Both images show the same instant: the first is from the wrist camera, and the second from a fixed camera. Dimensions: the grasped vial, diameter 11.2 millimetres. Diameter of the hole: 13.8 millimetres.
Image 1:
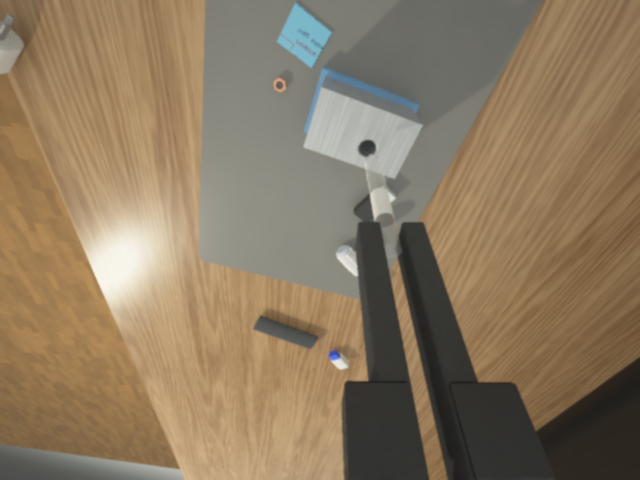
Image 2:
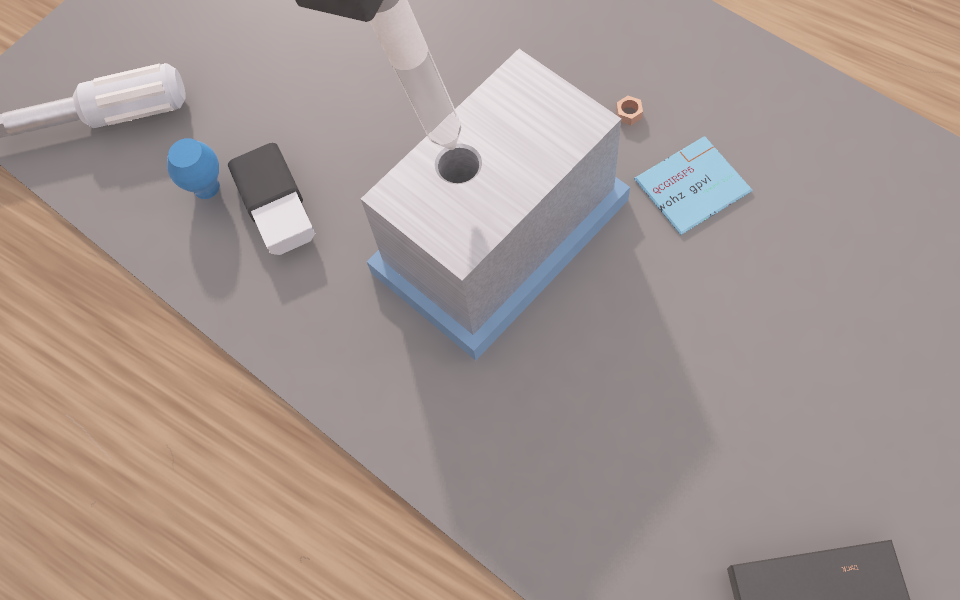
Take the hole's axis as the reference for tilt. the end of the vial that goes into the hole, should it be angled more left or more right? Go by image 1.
right

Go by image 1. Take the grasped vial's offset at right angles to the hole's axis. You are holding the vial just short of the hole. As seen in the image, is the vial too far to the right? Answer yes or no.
Yes

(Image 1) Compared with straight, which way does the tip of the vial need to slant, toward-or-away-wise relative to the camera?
Away from the camera
